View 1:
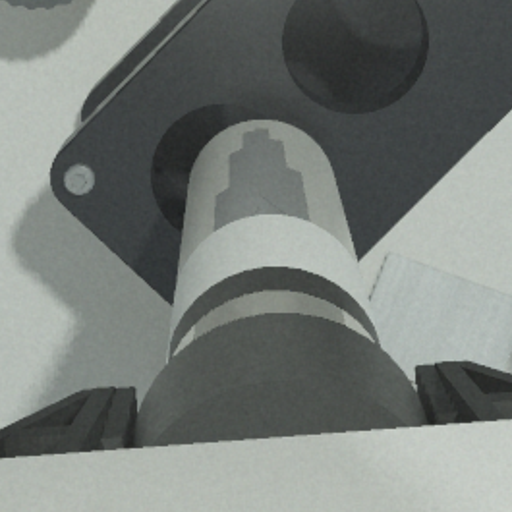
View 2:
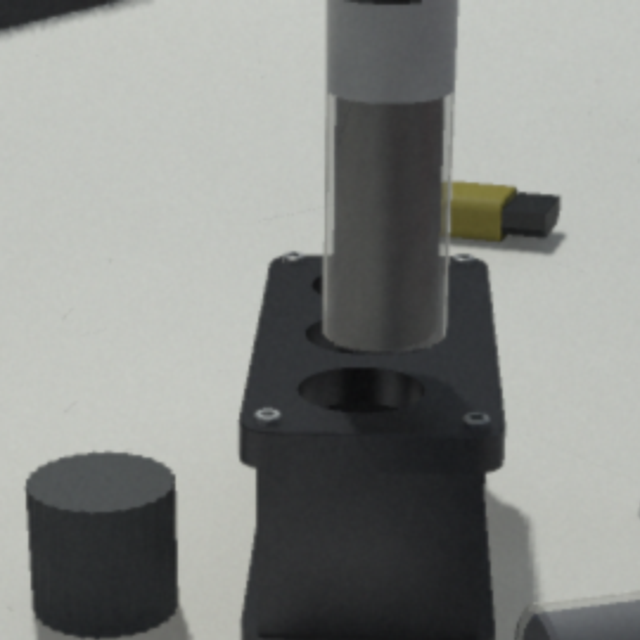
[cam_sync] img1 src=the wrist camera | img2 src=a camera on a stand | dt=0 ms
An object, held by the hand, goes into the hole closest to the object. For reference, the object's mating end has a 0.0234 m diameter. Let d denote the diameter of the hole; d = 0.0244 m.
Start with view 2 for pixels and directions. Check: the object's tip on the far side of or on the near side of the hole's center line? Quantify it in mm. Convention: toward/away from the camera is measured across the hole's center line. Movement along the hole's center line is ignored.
Far side, 5 mm
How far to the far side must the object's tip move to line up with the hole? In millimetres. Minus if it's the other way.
-5
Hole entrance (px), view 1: (223, 175)
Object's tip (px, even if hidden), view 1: (261, 189)
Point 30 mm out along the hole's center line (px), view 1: (221, 236)
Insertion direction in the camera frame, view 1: [-0.02, -0.10, 1.00]
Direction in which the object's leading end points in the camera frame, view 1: [-0.02, -0.10, 1.00]
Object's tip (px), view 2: (384, 335)
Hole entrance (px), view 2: (361, 389)
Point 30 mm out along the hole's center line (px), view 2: (364, 238)
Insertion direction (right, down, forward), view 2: [0.02, 0.90, 0.44]
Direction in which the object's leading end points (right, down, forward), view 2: [0.02, 0.90, 0.44]
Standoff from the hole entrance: 9 mm
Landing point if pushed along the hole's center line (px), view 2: (383, 381)
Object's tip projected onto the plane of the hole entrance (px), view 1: (260, 173)
